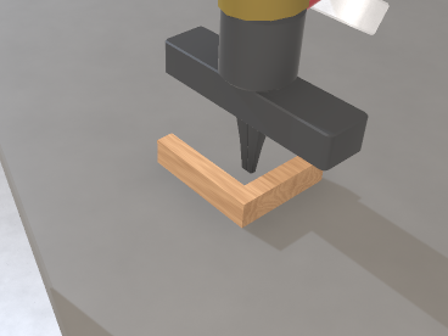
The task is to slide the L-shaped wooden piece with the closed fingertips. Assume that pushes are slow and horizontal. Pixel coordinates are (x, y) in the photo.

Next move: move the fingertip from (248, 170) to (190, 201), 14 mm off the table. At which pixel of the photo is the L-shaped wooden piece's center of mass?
(237, 179)

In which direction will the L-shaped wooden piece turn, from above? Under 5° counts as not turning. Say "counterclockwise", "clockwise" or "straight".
straight
